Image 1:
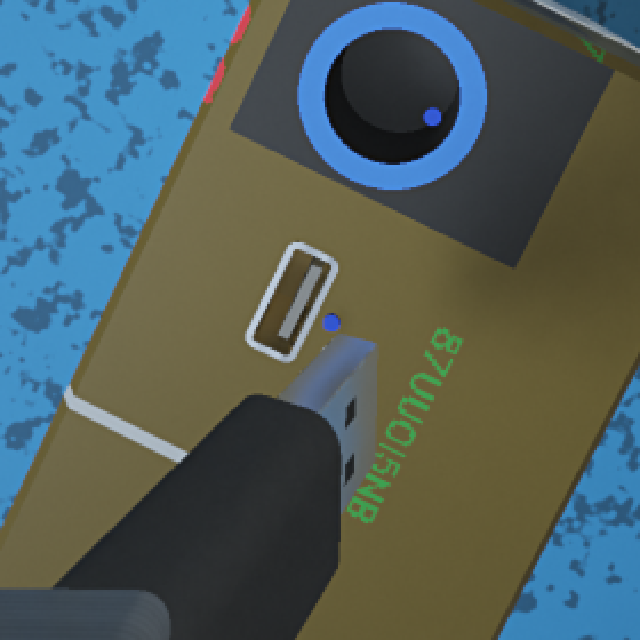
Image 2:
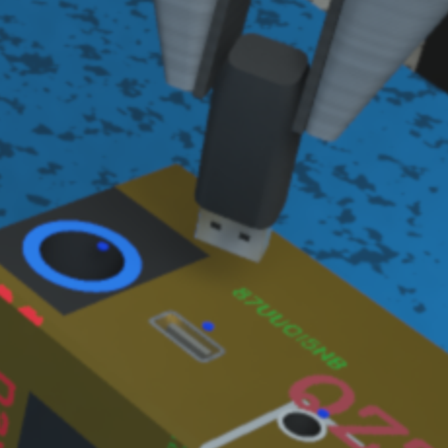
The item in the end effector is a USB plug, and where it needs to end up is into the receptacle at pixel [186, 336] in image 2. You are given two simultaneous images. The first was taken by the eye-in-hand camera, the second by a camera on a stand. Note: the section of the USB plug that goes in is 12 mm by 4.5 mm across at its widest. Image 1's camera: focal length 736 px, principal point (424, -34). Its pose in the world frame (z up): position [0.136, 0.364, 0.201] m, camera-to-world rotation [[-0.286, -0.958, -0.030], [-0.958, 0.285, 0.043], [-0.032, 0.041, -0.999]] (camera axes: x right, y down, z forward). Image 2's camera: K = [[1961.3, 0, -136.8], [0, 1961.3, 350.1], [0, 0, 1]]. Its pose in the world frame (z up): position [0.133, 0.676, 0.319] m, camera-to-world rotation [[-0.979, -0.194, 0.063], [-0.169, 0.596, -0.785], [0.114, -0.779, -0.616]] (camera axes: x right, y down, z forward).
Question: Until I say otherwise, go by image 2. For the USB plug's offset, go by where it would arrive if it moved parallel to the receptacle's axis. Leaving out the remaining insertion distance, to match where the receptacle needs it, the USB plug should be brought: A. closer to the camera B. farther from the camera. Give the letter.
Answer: A
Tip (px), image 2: (231, 241)
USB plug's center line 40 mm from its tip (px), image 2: (262, 90)
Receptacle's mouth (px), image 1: (291, 302)
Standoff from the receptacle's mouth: 15.4 mm
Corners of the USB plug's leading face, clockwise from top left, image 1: (337, 331), (379, 342), (376, 462), (335, 448)
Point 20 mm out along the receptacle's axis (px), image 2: (212, 243)
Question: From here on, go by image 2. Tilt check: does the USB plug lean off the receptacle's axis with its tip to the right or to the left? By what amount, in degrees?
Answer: Right, 3 deg
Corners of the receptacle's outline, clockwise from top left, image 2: (152, 321), (172, 313), (221, 351), (202, 360)
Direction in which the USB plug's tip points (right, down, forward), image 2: [0.04, 0.55, 0.84]
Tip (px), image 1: (357, 396)
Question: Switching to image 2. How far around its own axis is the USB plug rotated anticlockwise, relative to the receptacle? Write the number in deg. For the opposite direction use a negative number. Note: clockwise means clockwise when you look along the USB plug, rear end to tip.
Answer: 24
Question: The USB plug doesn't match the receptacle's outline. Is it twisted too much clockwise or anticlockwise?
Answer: anticlockwise
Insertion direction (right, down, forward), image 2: [-0.11, 0.78, 0.62]
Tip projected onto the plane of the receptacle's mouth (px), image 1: (373, 314)
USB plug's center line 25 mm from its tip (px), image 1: (181, 620)
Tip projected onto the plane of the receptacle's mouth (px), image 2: (211, 311)
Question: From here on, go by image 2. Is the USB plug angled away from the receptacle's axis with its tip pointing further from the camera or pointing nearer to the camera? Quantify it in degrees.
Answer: Further, 20 deg
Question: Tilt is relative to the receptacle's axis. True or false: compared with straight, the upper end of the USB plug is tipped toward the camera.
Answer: True
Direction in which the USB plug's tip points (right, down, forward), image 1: [0.38, -0.05, 0.92]
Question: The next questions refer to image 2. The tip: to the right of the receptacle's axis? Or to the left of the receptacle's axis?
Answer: Right
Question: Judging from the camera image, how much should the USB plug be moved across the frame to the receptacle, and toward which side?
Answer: 3.0 mm toward the left
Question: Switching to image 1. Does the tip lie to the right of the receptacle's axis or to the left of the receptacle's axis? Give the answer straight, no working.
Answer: Right
